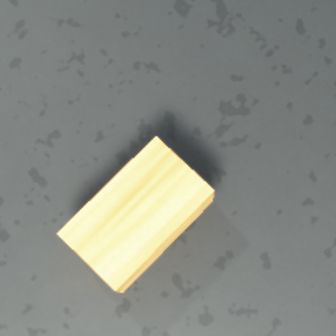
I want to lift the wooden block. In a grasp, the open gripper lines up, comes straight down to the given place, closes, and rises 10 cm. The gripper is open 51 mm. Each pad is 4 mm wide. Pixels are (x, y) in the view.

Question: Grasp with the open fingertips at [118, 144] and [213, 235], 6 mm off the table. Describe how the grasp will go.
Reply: It's held firmly, and lifts cleanly.
